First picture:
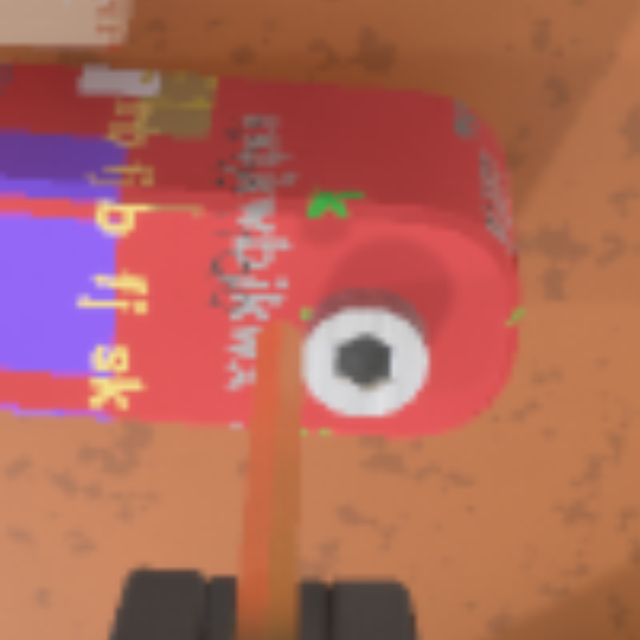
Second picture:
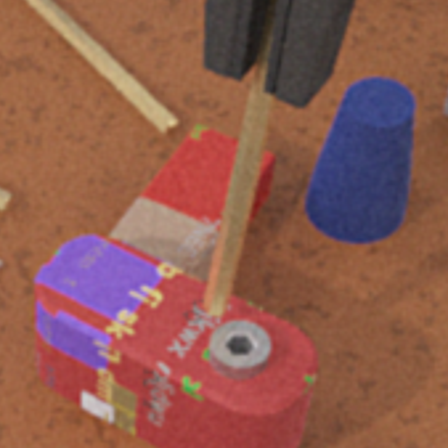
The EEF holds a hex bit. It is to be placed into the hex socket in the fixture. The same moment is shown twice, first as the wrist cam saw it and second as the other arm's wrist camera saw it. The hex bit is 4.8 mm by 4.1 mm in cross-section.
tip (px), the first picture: (280, 341)
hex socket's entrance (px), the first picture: (364, 363)
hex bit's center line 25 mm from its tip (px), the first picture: (274, 454)
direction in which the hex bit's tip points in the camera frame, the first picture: [-0.04, -0.23, 0.97]
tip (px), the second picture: (214, 309)
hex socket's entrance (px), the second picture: (240, 343)
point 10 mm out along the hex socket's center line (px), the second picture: (245, 310)
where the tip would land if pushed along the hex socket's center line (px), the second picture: (213, 316)
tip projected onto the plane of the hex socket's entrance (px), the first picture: (281, 330)
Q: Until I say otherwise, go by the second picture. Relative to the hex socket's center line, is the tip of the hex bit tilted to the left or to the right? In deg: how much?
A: 4 degrees left
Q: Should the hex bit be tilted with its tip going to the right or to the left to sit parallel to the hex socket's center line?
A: right
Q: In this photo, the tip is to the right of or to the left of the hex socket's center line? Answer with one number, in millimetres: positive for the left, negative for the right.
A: 5.8
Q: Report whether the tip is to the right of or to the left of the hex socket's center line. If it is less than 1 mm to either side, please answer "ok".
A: left
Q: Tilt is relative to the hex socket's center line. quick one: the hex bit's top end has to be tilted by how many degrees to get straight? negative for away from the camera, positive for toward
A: +9°
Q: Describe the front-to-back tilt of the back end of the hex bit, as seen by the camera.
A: Leaning away from the camera
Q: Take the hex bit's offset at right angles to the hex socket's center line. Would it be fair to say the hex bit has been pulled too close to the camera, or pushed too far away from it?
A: pushed
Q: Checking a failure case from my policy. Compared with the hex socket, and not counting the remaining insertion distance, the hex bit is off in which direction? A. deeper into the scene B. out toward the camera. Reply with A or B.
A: A
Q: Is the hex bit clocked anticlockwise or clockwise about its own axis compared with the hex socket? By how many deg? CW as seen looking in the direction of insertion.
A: Can't tell exactly from this view: somewhere between 27 degrees clockwise and 5 degrees anticlockwise. A closer look or another angle would help.
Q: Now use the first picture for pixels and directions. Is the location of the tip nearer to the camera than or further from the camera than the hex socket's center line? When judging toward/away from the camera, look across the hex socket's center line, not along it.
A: nearer
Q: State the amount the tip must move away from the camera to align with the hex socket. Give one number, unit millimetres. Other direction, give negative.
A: 3.3
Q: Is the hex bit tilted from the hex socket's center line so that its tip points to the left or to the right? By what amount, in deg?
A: 0 degrees
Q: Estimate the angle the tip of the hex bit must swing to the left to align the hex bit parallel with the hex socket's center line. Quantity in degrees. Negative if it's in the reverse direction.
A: 0
